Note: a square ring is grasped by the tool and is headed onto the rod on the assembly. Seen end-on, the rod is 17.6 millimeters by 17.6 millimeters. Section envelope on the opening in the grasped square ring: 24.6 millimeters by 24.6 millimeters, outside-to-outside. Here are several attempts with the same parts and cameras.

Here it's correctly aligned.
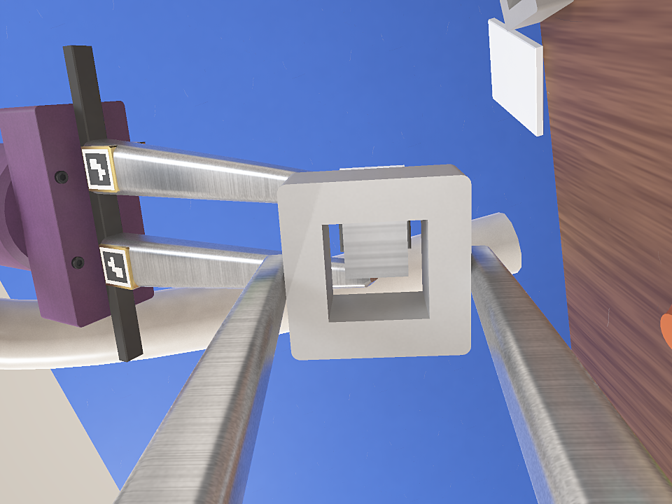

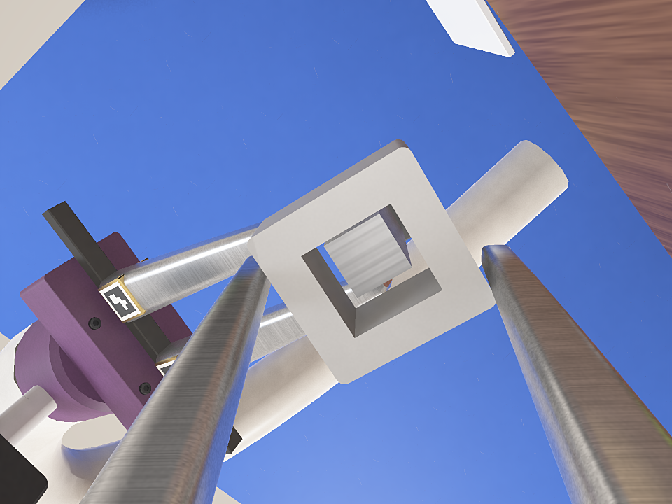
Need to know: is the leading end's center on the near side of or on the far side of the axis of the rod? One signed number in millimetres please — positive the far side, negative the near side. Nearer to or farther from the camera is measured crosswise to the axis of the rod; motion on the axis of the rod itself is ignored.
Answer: -2
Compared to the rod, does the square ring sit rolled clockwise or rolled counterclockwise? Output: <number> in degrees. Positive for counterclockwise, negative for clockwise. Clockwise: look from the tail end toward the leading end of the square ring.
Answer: 0
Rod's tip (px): (368, 256)

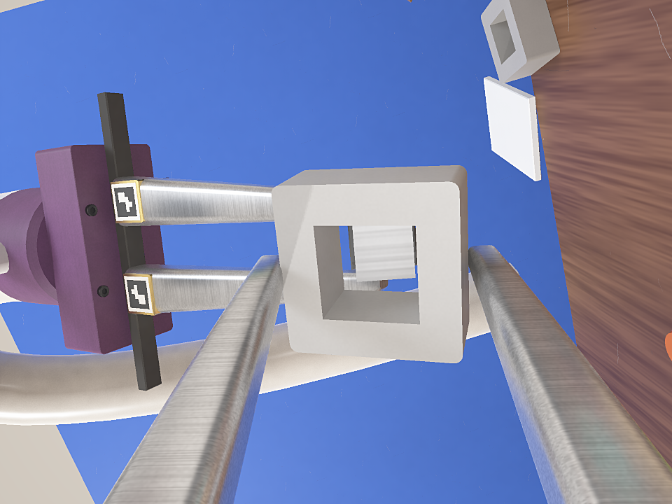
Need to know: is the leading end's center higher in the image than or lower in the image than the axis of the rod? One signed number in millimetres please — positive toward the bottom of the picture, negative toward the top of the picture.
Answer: -3
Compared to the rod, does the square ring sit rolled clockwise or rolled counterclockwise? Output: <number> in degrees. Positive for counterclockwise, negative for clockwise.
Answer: -2
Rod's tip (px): (383, 250)
